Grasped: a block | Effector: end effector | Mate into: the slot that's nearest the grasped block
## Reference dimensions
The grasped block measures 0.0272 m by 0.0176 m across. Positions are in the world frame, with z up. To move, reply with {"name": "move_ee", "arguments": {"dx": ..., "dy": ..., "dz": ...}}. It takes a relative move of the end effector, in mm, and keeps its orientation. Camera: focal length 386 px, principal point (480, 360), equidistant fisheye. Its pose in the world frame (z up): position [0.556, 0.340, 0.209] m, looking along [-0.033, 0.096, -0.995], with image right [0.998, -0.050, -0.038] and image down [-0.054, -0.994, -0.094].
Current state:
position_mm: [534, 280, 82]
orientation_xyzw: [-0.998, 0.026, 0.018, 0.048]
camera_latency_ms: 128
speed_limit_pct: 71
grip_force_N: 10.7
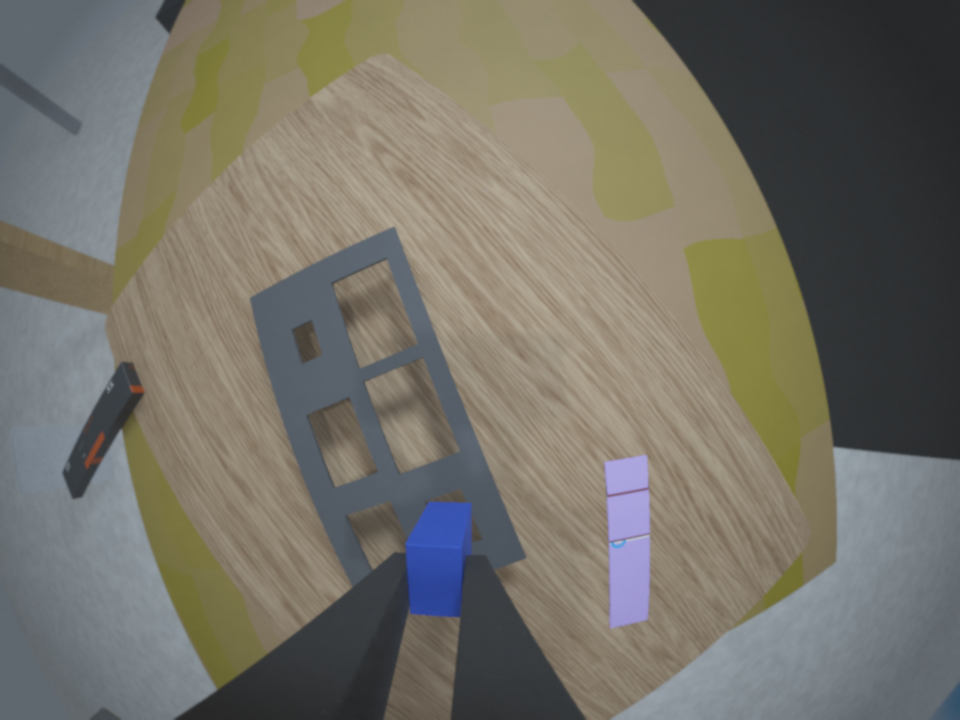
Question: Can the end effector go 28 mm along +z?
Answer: {"name": "move_ee", "arguments": {"dx": 0, "dy": 0, "dz": 28}}

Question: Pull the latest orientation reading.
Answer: [-0.998, 0.026, 0.018, 0.048]
